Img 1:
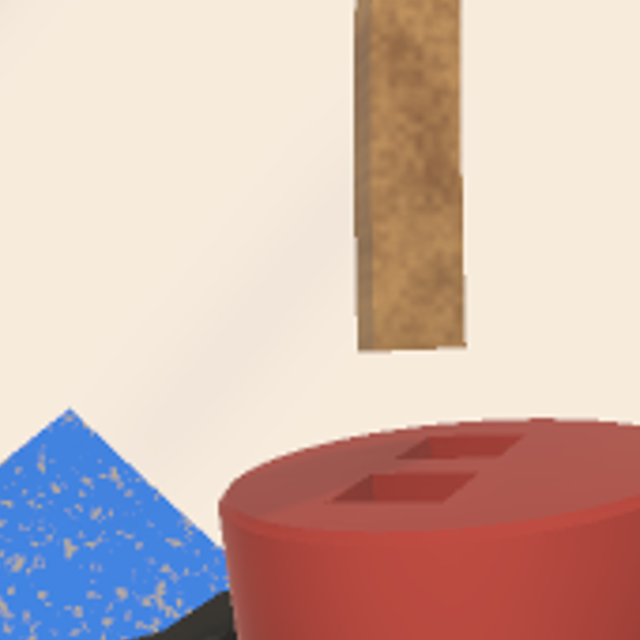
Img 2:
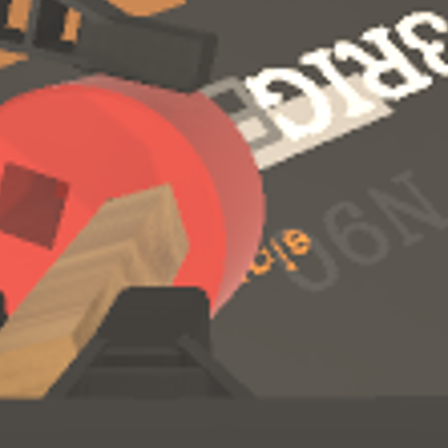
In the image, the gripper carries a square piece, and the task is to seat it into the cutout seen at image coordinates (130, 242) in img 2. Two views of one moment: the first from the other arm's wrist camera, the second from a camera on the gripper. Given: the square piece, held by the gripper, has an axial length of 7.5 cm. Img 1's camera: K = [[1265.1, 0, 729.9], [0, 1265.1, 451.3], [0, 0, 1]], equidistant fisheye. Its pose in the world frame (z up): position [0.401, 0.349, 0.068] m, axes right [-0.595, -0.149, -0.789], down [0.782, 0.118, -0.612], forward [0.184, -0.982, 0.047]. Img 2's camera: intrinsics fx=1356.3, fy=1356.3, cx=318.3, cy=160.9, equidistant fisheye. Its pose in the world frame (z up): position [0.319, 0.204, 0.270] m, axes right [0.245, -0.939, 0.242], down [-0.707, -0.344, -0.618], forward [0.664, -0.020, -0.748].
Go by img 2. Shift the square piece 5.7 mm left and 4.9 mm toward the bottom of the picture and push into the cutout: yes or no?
No. Swing the square piece's tail end 7° left and 2° toward the top of the picture, pivoting on its leading end. Roll it 33° clockwise, as seen from its tail end. Then make that move, and push it straight in.
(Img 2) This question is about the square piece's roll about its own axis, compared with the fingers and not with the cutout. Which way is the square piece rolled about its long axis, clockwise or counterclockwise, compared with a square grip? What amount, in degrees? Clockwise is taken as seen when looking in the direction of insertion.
15° counterclockwise
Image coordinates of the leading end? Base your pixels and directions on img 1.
[410, 350]
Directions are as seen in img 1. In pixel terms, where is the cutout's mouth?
[461, 446]
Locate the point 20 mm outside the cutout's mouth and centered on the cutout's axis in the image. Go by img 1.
[447, 258]
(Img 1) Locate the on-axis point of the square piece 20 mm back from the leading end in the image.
[406, 168]
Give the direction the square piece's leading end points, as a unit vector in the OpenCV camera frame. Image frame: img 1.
[0.03, 1.00, 0.09]
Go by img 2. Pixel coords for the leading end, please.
[147, 223]
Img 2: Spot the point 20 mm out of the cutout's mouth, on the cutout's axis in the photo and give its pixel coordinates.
[92, 268]
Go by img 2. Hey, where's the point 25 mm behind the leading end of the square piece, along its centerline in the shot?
[121, 265]
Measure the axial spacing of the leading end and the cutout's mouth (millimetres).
10.0
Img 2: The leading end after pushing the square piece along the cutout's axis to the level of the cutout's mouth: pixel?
[164, 212]
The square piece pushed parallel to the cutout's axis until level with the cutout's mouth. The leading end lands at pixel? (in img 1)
[418, 439]
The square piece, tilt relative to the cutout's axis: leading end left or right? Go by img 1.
Left
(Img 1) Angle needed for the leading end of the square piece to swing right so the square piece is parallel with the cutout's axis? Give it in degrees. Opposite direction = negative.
3
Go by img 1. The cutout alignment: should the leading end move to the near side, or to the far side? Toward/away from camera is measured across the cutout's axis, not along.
Near side
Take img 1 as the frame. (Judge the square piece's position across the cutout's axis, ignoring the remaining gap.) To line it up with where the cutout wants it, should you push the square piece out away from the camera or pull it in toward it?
Pull in
